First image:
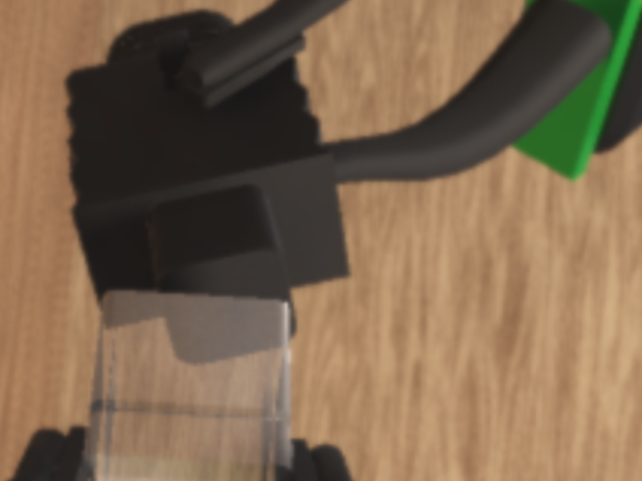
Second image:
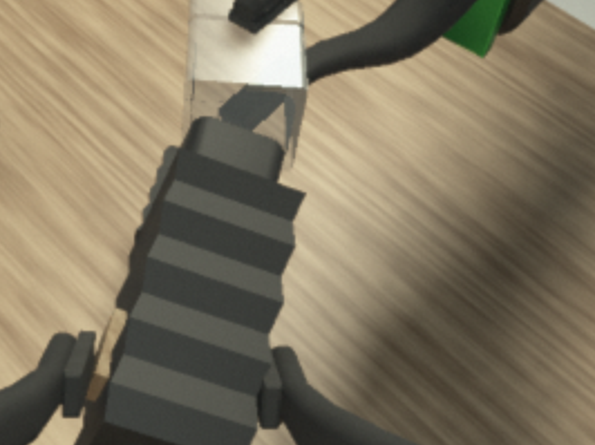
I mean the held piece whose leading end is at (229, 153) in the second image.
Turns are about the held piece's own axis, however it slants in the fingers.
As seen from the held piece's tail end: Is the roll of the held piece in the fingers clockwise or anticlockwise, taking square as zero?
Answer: Clockwise
